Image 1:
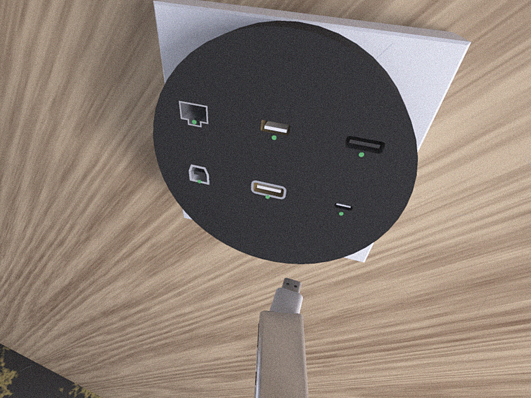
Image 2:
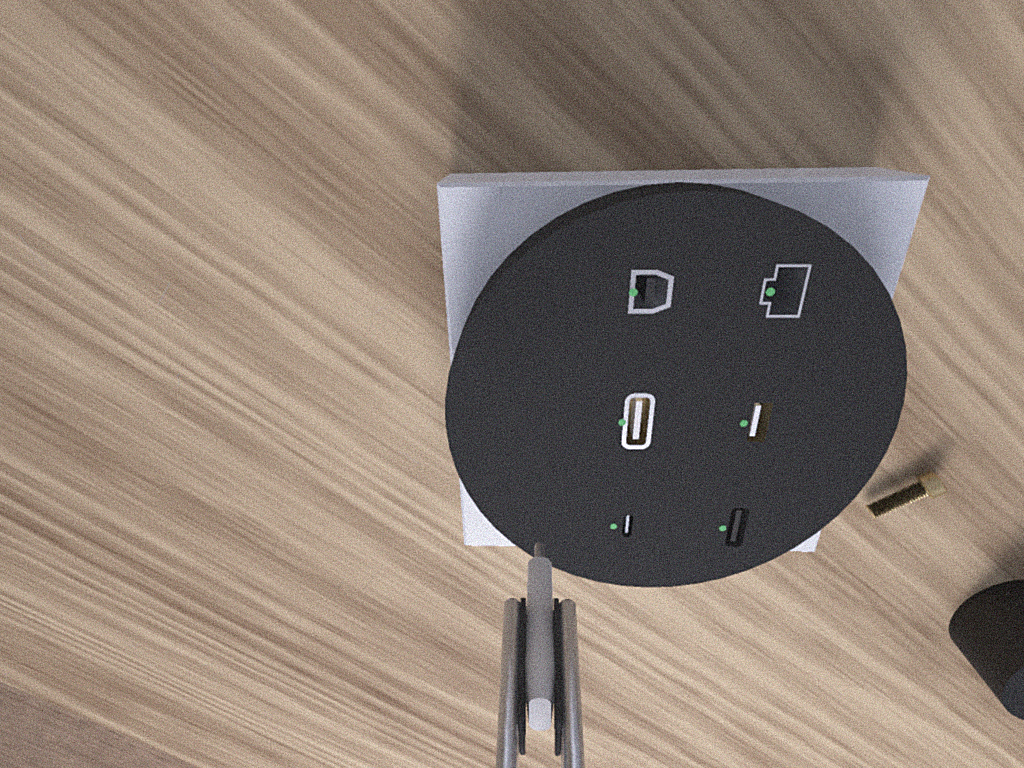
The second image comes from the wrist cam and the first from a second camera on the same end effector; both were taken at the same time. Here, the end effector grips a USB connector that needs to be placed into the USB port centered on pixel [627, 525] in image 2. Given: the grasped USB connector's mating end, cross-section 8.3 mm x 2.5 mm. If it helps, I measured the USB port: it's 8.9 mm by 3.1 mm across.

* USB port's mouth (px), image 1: [343, 206]
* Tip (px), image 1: [292, 280]
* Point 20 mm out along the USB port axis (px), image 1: [341, 236]
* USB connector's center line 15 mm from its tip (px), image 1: [285, 309]
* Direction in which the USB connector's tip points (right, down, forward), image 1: [0.30, -0.59, 0.75]
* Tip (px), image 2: [539, 554]
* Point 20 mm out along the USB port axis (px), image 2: [638, 575]
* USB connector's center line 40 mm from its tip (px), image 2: [539, 708]
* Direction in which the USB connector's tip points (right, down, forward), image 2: [0.05, -0.41, 0.91]
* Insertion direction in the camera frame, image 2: [0.05, -0.45, 0.89]
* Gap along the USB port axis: 28.7 mm
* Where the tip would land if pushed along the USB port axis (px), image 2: [539, 484]
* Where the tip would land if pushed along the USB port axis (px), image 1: [302, 237]

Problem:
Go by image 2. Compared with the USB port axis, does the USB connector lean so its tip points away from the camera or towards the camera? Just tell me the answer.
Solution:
Away

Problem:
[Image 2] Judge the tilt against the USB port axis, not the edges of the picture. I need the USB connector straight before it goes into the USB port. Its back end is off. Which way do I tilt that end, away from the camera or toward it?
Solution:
Away from the camera.

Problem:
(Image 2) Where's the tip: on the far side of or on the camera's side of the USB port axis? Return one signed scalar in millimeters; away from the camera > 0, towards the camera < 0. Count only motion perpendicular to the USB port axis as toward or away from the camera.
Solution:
-18.8

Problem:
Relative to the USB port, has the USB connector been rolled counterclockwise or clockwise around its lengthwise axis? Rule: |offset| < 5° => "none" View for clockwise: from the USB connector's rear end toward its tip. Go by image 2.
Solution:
none

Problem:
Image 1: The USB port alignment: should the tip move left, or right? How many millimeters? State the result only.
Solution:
Right, 18.0 mm

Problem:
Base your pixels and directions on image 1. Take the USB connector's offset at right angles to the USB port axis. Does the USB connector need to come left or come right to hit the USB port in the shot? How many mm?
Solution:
Right, 18.0 mm
